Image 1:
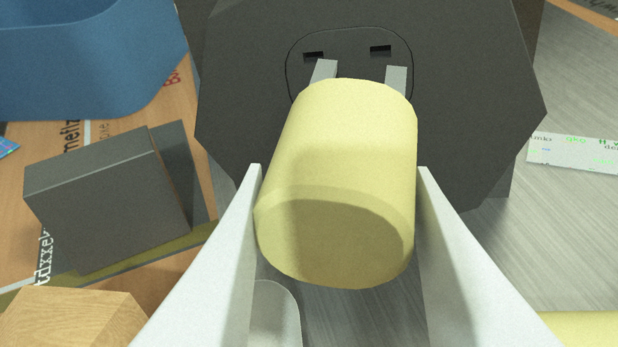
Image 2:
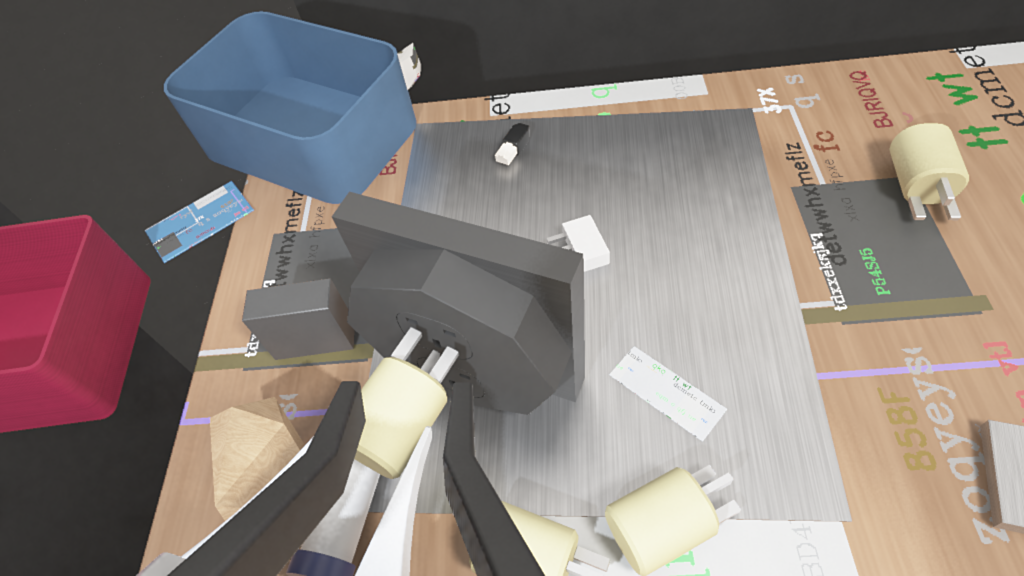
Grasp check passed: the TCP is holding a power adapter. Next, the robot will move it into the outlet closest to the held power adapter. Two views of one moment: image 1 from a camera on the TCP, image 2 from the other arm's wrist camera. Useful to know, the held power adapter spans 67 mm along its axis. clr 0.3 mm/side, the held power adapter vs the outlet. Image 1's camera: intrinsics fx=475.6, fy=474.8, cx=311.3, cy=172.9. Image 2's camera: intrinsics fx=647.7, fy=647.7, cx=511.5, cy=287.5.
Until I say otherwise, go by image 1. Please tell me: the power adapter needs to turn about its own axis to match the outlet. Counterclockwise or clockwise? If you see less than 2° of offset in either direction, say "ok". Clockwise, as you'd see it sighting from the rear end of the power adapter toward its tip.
counterclockwise
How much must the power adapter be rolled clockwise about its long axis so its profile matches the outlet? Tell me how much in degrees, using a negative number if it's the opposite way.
-8
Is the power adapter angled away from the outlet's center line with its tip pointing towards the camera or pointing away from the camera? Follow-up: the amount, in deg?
towards, 1°
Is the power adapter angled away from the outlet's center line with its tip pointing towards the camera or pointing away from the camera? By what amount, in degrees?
towards, 1°
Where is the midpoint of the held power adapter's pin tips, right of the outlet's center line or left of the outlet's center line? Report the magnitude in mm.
right, 3.6 mm
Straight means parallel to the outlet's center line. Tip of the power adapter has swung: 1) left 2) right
2
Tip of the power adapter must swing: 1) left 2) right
1
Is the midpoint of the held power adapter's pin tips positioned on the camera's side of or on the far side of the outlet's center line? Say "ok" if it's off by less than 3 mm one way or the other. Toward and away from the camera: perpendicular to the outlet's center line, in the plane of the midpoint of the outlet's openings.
ok
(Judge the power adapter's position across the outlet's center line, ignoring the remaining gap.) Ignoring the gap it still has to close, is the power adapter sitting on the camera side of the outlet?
No
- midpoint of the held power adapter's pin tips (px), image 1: [359, 92]
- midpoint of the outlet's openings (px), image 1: [349, 80]
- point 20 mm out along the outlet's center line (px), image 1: [348, 113]
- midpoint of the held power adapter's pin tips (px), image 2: [436, 348]
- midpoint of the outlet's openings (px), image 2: [434, 336]
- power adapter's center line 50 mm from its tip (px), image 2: [382, 429]
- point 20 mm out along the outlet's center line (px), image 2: [417, 368]
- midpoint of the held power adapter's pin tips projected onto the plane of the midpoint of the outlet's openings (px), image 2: [440, 340]
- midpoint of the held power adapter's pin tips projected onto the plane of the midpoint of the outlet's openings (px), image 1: [359, 84]
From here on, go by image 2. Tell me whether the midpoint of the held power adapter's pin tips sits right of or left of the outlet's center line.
right
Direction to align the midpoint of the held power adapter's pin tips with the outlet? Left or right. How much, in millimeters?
left, 3.9 mm
